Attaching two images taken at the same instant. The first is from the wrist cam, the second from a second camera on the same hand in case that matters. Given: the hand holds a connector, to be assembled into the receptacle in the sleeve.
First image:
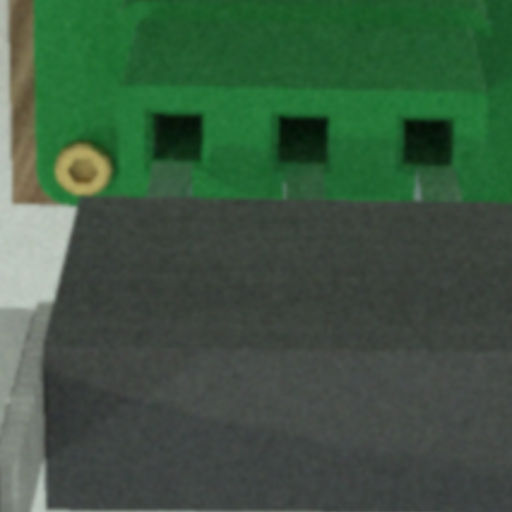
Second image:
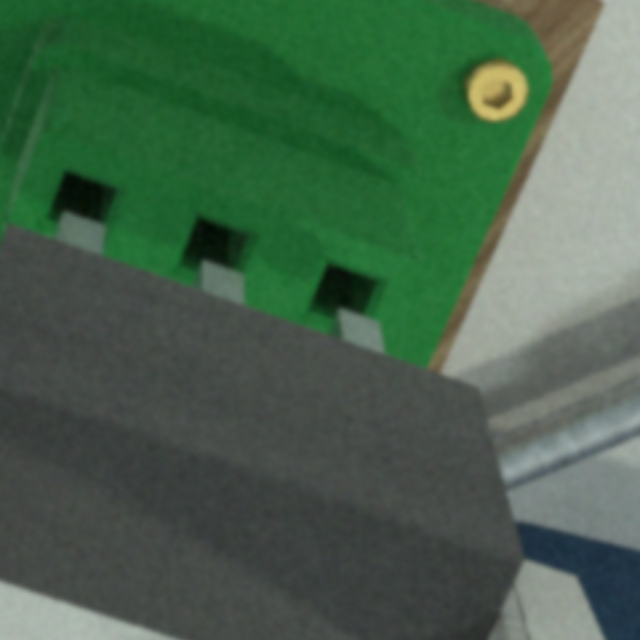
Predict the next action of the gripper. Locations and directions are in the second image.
It's lined up and straight, so push it straight in.
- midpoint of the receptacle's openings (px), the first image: (303,142)
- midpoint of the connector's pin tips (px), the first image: (303,183)
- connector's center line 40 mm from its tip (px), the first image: (308,402)
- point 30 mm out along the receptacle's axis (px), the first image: (303,282)
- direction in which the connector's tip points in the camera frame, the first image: [-0.03, -0.30, 0.95]
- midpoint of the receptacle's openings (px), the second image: (213,253)
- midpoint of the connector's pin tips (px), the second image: (215,286)
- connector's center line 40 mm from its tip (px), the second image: (215,523)
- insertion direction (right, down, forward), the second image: [-0.03, -0.30, 0.95]
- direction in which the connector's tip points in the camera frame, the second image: [-0.02, -0.30, 0.96]
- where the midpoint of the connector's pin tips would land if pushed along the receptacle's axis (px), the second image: (214,247)
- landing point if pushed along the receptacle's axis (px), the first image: (303,147)
